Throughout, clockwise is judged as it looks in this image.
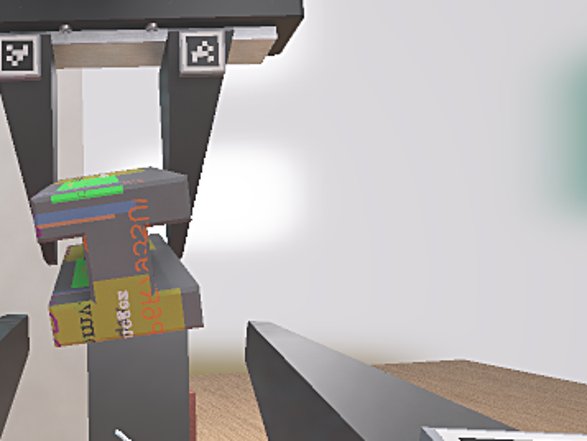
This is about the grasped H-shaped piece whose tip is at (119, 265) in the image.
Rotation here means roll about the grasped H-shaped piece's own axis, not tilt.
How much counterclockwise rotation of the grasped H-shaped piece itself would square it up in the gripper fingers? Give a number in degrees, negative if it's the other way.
-7

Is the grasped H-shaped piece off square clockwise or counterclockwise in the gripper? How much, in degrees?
Counterclockwise, 7°
